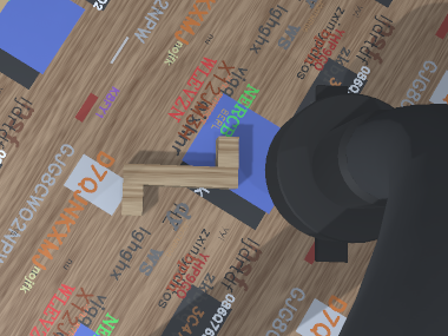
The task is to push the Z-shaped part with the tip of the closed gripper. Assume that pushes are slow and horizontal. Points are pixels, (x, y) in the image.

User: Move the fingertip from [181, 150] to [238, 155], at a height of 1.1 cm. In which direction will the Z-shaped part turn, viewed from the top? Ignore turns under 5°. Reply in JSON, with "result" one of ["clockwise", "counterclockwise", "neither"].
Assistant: {"result": "clockwise"}
